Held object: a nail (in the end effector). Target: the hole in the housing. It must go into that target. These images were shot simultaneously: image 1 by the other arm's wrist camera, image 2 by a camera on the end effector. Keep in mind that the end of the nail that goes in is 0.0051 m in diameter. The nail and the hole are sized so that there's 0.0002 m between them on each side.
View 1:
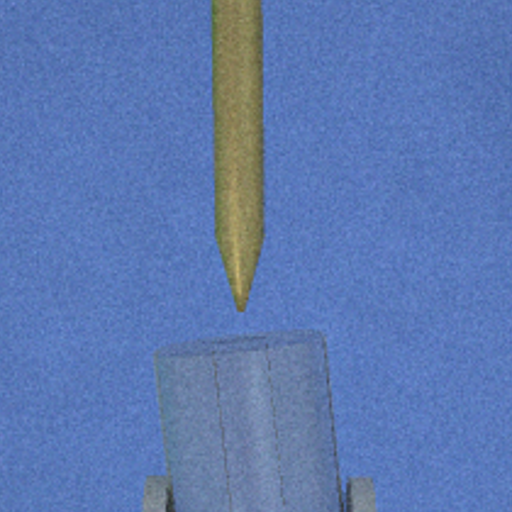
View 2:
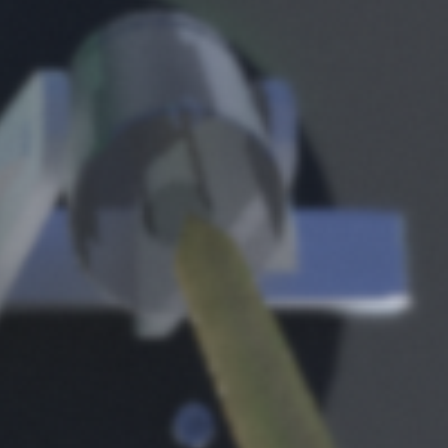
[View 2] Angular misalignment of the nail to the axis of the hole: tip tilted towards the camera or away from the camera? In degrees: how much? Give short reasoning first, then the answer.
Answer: If it were straight, the nail would be seen about 23° from end-on
It's seen about 27° from end-on
Its tail end leans 27 - 23 = 4° away from the camera, so its tip points towards the camera
Answer: 4° towards
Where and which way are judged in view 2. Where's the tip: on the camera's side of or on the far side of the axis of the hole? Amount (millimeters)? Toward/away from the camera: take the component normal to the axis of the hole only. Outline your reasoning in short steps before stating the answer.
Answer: View 2: tip at (189, 217), hole at (178, 214)
View 1: tip at (241, 311), hole at (238, 340)
Let g be the gap along the axis, d the offset away from view 2's camera, and s the offset to the right in view 2
s ≈ 0.8 mm
In view 2 it looks 0.4 mm out along the axis: 0.39 g + 0.92 d - 0.01 s = 0.4
In view 1 it looks 2.9 mm out along the axis: 1.0 g - 0.08 d + 0.02 s = 2.9
Solving: g = 2.8 mm, d = -0.8 mm
Answer: 0.8 mm to the camera's side
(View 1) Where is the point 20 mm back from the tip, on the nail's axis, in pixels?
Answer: (238, 111)
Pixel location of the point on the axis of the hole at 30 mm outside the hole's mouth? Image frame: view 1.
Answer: (205, 39)
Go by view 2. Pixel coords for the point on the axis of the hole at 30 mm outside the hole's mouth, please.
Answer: (218, 405)
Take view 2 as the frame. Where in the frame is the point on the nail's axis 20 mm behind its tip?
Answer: (243, 345)
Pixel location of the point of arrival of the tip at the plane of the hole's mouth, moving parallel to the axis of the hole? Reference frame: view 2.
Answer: (186, 203)
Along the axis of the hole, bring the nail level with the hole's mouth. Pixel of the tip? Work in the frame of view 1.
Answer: (244, 339)
